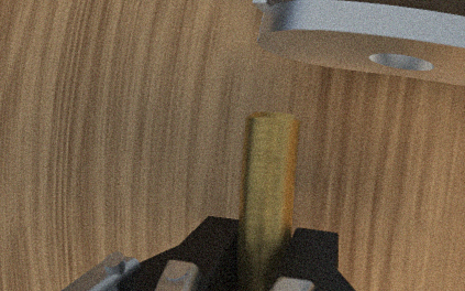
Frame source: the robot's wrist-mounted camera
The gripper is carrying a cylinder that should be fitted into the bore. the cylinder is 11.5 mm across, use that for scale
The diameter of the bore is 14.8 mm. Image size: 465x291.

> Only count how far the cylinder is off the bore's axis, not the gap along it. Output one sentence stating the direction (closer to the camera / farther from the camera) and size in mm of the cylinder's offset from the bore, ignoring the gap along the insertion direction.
The cylinder is 6 mm closer to the camera.

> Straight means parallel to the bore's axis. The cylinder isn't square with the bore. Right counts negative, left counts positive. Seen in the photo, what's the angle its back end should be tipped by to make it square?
2°

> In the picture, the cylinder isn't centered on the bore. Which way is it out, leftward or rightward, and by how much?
Leftward, 25 mm

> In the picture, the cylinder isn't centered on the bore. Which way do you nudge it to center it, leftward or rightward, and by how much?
Rightward, 25 mm

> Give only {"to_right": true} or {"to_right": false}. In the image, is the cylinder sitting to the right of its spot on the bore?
{"to_right": false}
